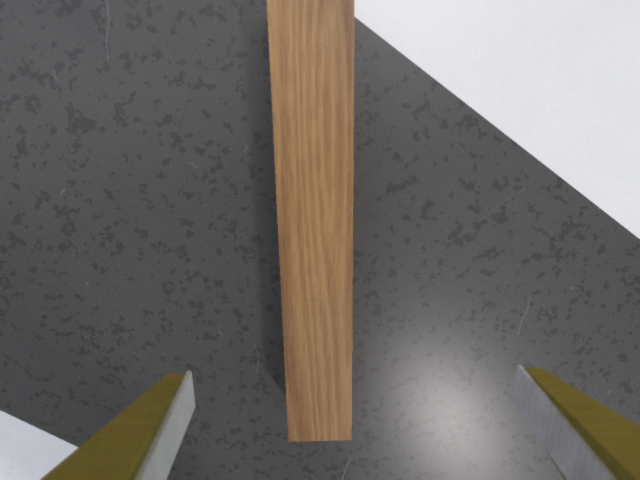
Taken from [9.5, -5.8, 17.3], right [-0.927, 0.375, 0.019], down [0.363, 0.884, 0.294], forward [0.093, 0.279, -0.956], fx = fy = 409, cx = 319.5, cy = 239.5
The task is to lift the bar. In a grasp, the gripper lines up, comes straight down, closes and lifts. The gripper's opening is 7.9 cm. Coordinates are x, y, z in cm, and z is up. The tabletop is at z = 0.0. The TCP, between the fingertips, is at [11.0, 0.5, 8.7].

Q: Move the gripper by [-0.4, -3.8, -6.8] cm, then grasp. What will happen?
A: It's held firmly, and lifts cleanly.

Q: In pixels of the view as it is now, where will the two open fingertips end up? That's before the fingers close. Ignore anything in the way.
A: [207, 191] and [416, 189]

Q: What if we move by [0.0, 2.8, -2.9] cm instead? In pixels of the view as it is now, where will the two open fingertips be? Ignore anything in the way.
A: [257, 397] and [494, 393]
